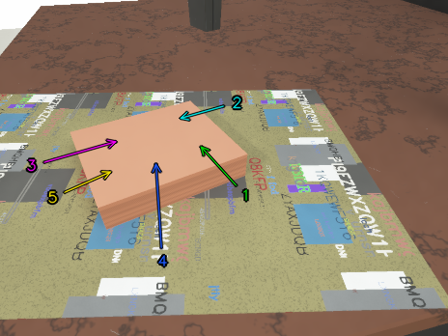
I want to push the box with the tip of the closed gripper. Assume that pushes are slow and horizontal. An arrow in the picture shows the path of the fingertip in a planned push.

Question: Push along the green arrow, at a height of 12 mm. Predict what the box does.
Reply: It slides, and turns counterclockwise by about 25° (seen from above).
